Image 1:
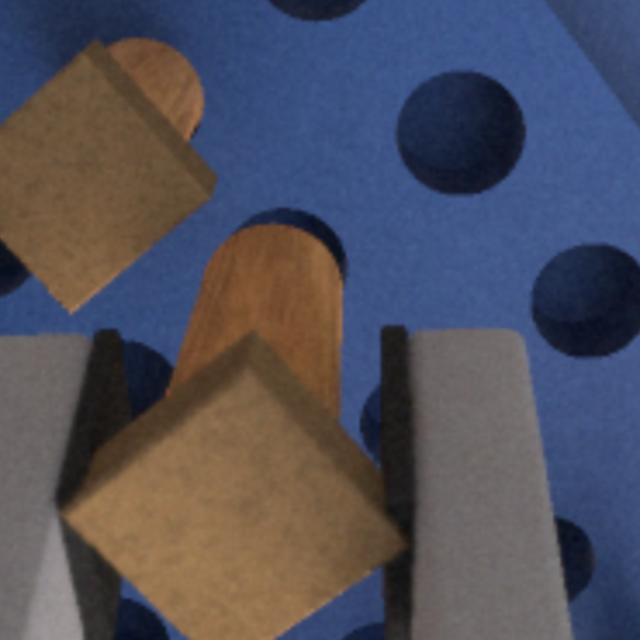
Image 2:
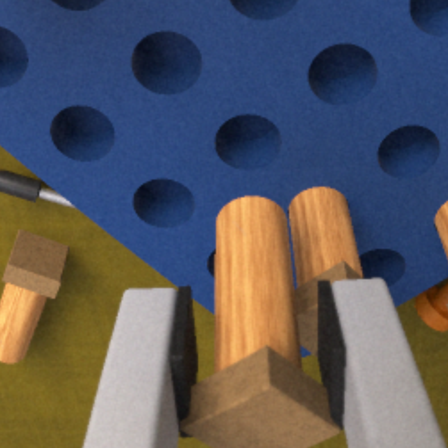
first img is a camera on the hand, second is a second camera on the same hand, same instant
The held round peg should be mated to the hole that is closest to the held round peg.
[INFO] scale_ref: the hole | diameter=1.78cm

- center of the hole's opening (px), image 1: (284, 268)
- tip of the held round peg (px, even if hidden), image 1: (273, 288)
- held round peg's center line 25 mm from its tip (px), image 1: (259, 366)
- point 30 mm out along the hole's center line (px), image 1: (272, 346)
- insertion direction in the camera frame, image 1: [-0.01, -0.45, 0.89]
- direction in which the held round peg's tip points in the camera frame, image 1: [-0.01, -0.45, 0.89]
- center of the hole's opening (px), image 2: (248, 142)
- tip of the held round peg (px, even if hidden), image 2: (251, 221)
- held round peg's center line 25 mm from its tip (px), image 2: (254, 295)
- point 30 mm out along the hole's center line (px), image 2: (251, 213)
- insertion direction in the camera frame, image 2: [-0.05, -0.59, 0.81]
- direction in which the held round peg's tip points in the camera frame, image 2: [-0.05, -0.59, 0.81]
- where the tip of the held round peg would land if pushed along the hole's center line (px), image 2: (249, 161)
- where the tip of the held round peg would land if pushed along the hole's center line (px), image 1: (283, 227)

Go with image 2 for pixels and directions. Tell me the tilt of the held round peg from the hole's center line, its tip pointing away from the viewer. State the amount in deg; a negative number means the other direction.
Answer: 0.0

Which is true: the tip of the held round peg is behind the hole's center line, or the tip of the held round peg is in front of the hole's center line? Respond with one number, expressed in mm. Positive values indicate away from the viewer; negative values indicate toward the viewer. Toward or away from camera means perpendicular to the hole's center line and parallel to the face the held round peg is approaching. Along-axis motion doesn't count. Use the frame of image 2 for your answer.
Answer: 6

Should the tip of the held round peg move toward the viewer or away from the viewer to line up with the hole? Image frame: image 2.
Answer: toward

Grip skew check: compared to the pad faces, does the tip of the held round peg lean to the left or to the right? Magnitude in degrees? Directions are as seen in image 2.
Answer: 0.0°
